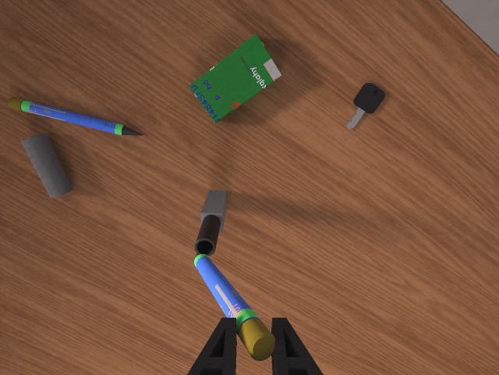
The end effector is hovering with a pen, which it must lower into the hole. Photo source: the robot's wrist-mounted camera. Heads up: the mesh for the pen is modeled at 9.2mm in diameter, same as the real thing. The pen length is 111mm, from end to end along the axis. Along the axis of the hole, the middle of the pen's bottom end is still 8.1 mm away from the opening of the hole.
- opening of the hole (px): [205, 247]
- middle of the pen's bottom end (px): [196, 254]
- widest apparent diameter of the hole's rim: 16 px
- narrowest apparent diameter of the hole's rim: 14 px
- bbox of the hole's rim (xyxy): [196, 240, 213, 254]
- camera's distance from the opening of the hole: 21.0 cm
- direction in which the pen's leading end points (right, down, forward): [-0.34, -0.07, 0.94]
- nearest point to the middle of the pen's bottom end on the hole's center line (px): [203, 254]
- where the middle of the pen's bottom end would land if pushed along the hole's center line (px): [198, 247]
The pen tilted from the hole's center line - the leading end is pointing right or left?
left
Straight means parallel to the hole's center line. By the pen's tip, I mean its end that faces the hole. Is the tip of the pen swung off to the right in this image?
No.
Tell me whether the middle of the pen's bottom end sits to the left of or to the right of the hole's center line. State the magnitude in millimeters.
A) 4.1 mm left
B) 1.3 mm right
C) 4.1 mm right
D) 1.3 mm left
A
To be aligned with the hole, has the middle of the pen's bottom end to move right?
yes
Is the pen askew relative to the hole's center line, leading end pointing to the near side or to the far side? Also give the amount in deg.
far side, 20.7 deg
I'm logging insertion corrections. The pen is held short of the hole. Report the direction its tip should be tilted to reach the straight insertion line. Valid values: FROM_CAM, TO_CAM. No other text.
TO_CAM
